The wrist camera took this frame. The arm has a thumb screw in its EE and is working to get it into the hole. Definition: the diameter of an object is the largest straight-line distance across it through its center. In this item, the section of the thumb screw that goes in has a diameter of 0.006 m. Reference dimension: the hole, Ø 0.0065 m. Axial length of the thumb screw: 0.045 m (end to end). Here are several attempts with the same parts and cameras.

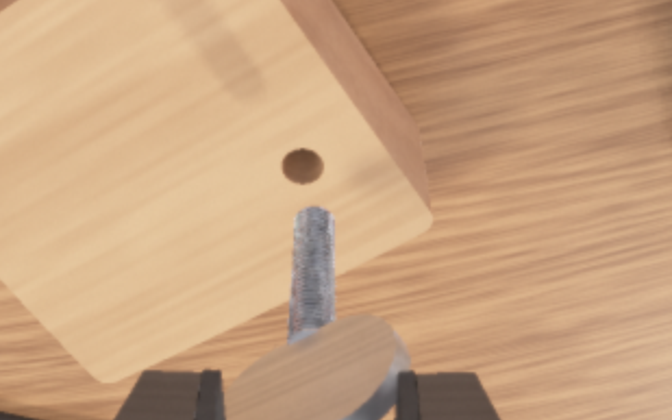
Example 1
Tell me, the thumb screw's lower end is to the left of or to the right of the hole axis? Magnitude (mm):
2.1 mm right
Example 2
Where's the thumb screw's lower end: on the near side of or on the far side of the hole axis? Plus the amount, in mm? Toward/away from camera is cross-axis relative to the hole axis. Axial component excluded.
2.1 mm to the far side
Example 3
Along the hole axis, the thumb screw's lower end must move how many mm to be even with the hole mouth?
11.6 mm

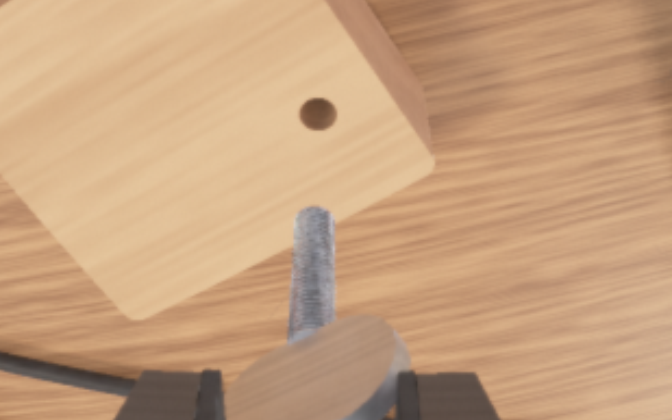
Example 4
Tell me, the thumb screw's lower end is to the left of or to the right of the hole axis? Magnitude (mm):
0.0 mm
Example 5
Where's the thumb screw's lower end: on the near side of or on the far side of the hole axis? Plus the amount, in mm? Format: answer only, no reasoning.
0.0 mm
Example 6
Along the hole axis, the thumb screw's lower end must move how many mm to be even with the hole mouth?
32.1 mm

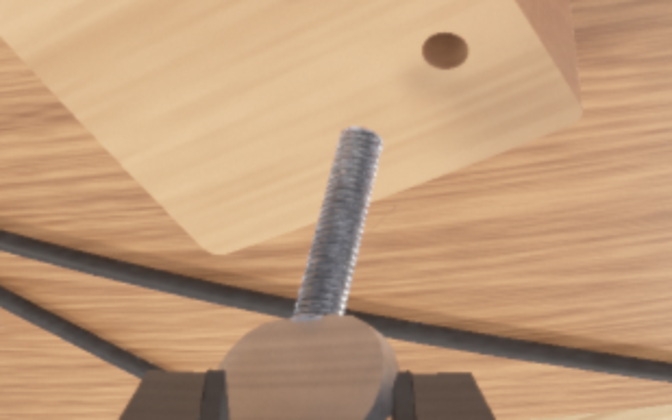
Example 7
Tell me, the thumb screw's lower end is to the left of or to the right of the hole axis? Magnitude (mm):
10.2 mm left
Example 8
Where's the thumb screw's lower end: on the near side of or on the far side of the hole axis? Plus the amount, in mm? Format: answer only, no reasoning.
6.2 mm to the far side
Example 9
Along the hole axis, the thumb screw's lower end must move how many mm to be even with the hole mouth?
12.2 mm

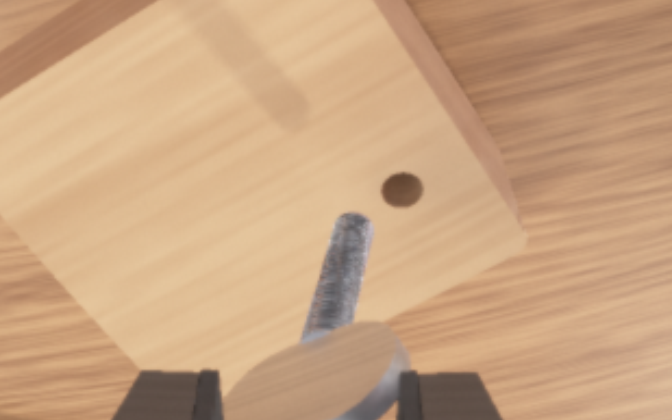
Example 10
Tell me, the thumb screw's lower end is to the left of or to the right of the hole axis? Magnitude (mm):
7.6 mm left
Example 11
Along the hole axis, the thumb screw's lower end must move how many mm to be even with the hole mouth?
9.7 mm

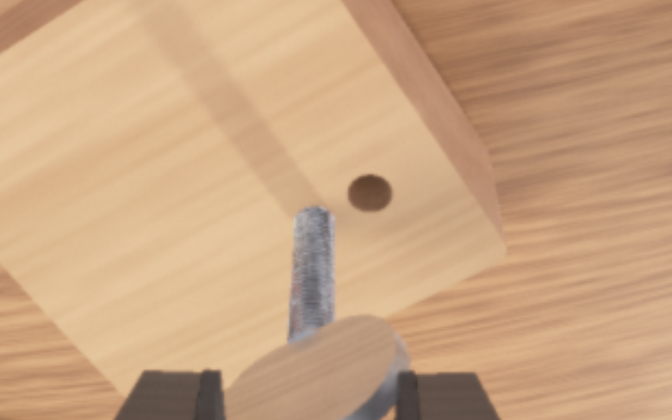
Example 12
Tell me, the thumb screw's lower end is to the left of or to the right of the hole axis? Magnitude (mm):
7.7 mm left
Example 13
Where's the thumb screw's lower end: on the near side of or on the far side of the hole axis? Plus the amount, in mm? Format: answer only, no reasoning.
5.0 mm to the far side
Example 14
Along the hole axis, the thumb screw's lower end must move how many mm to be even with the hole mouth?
0.2 mm

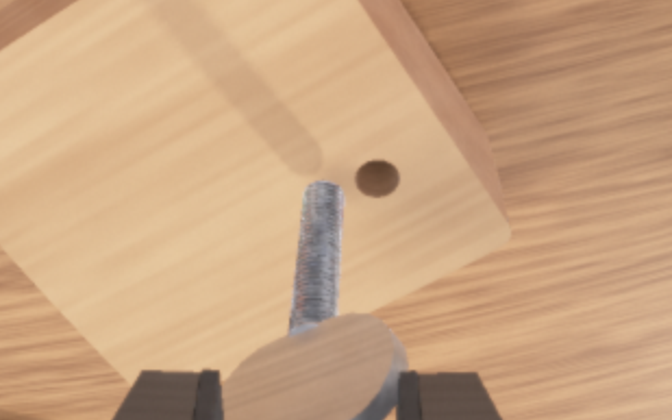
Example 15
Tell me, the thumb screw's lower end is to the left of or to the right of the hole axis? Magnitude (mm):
7.6 mm left
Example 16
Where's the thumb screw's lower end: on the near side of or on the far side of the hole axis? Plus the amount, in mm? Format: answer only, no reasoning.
0.5 mm to the far side
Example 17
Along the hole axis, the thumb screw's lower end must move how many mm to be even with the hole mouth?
3.2 mm

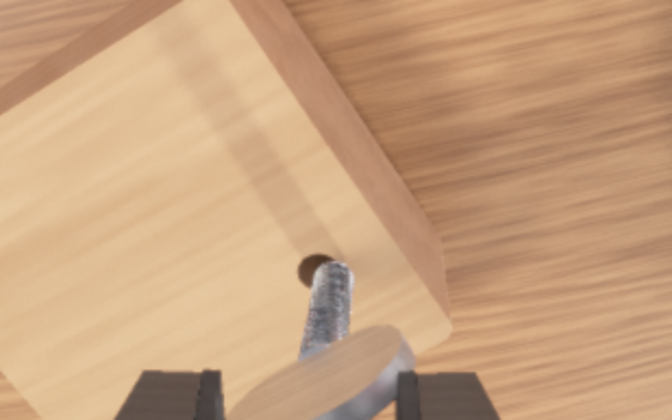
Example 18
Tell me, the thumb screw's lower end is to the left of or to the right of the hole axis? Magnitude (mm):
2.4 mm right
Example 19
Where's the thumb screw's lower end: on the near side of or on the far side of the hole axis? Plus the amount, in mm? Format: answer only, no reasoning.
0.1 mm to the far side
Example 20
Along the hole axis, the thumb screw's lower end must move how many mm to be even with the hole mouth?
1.3 mm
